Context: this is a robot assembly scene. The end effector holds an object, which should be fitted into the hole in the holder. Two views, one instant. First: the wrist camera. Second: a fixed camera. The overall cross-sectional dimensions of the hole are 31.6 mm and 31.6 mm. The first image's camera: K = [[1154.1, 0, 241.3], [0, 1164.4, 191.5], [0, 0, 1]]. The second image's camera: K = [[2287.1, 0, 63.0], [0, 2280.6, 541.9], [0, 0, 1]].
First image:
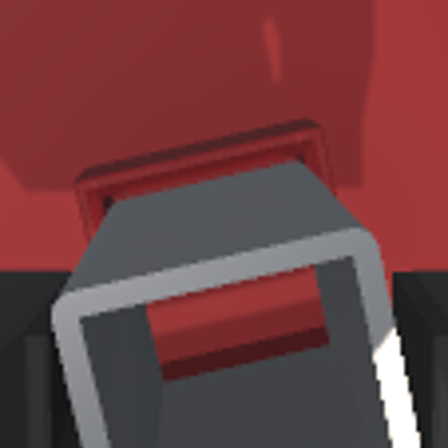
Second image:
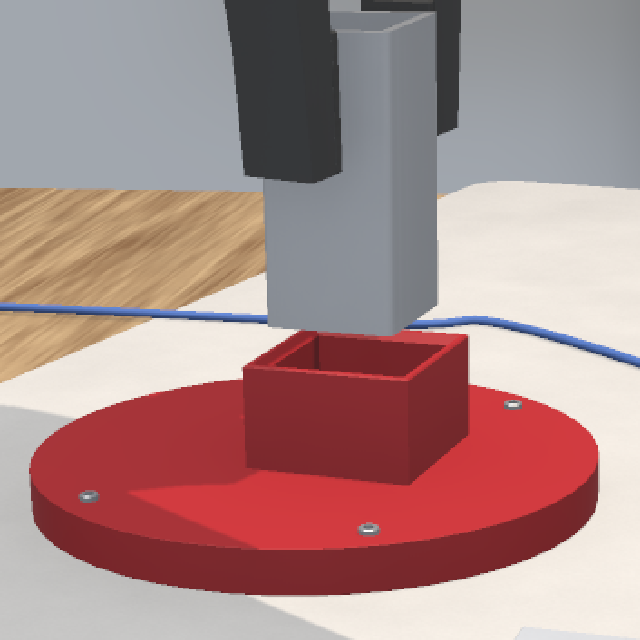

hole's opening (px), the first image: [225, 277]
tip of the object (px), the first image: [228, 281]
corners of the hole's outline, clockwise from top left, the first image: [100, 200], [304, 153], [347, 353], [148, 399]
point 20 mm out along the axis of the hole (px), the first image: [229, 305]
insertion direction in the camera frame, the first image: [-0.04, -0.12, 0.99]
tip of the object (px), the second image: [353, 314]
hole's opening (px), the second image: [356, 349]
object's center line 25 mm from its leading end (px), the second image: [351, 204]
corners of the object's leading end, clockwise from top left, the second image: [264, 327], [317, 294], [440, 302], [392, 337]
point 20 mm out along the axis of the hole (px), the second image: [355, 262]
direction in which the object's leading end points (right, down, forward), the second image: [0.06, 0.94, 0.35]
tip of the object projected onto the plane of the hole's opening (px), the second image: [353, 348]
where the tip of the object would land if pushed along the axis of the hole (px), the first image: [227, 271]

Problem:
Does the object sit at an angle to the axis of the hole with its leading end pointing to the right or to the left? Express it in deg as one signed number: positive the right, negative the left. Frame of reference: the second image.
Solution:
+0.1

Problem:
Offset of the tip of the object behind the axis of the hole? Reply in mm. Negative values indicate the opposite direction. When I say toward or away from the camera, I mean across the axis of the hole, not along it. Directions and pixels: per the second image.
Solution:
+1

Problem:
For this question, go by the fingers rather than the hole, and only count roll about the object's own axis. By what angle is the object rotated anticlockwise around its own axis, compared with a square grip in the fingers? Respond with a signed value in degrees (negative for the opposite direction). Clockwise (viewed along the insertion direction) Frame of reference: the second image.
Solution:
+12.5

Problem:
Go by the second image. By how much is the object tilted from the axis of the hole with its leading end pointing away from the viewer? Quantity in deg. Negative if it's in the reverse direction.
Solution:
+0.3

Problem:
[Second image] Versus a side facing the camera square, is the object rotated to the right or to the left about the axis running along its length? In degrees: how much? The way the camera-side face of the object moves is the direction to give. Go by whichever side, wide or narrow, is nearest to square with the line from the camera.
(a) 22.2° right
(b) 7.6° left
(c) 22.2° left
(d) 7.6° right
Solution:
c

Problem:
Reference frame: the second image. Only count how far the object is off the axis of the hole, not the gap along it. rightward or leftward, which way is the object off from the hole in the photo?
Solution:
leftward

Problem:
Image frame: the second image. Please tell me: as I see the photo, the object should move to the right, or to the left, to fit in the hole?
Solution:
To the right
